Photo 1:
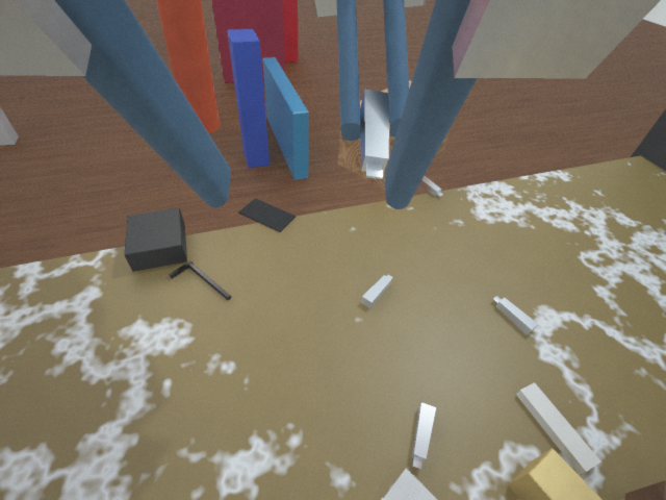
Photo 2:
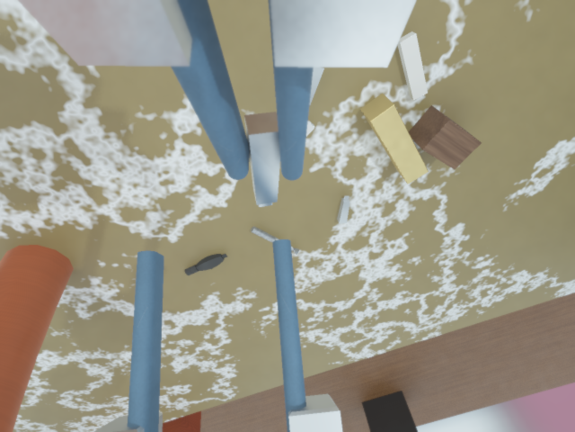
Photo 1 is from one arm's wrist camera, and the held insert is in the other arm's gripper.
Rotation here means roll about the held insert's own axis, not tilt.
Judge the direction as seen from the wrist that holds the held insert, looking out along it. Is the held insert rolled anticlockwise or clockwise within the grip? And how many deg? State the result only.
14° anticlockwise
